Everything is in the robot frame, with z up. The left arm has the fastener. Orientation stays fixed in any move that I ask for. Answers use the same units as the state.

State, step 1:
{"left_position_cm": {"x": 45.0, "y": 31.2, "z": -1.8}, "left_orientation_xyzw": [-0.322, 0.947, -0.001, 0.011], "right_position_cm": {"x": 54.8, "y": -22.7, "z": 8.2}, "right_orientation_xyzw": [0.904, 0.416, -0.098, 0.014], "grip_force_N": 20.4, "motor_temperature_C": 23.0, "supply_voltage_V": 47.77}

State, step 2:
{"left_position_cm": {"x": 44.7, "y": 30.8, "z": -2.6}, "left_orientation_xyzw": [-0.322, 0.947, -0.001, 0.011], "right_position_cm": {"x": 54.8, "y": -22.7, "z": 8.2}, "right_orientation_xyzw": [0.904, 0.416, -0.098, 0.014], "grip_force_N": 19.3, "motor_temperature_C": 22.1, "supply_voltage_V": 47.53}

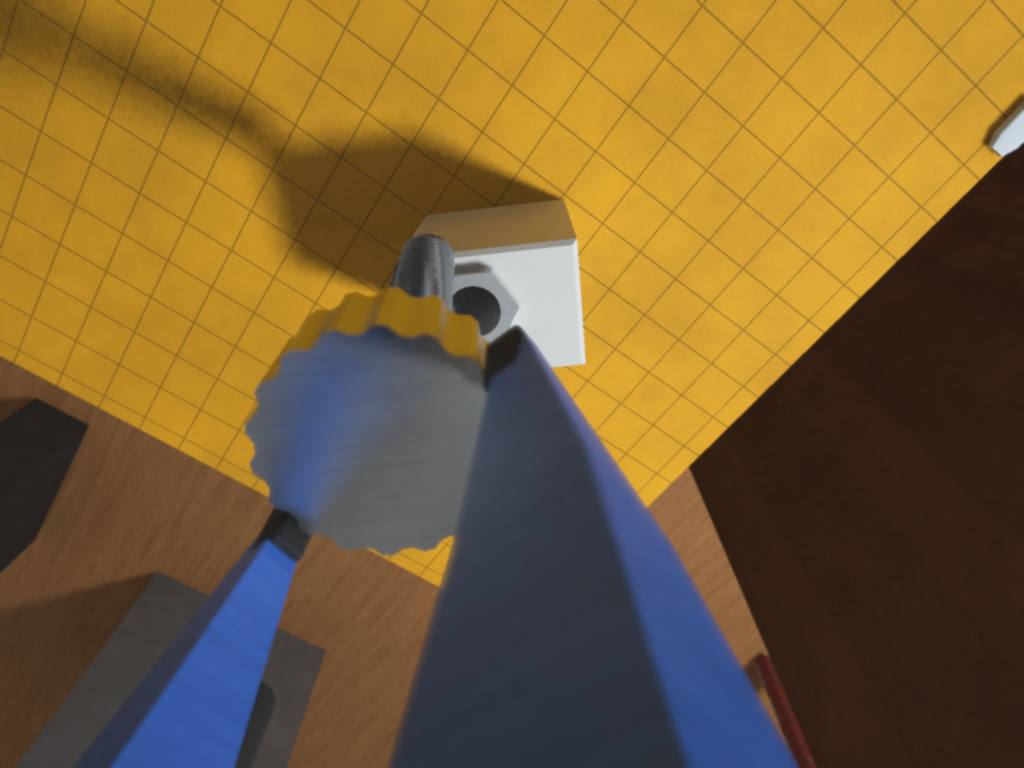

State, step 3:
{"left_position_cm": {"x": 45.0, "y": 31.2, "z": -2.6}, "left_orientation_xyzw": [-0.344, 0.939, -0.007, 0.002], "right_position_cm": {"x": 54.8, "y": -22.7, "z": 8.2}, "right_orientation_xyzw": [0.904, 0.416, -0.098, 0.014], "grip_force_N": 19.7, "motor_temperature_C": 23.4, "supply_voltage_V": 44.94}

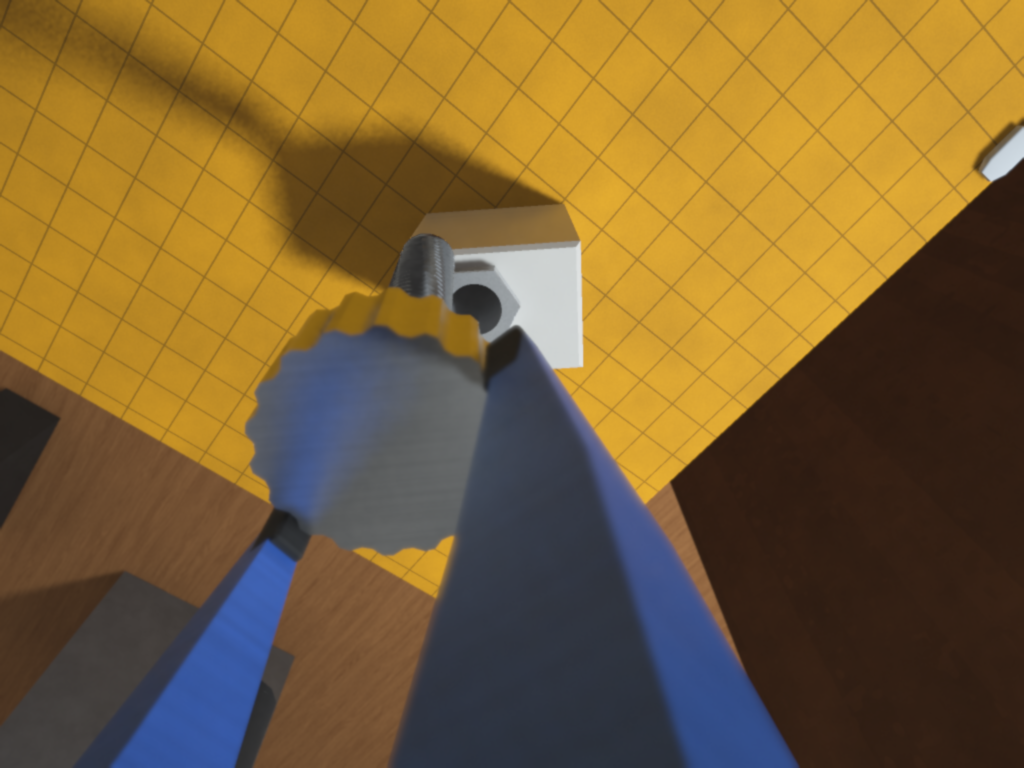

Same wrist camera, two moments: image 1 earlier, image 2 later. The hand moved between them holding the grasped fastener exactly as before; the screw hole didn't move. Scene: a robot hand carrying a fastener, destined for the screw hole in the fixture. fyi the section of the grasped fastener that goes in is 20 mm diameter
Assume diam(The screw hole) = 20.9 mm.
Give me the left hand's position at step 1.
{"x": 45.0, "y": 31.2, "z": -1.8}
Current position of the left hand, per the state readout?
{"x": 45.0, "y": 31.2, "z": -2.6}
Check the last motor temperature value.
23.4 C
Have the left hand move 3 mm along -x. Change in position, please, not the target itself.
{"x": -0.3, "y": 0.0, "z": 0.0}
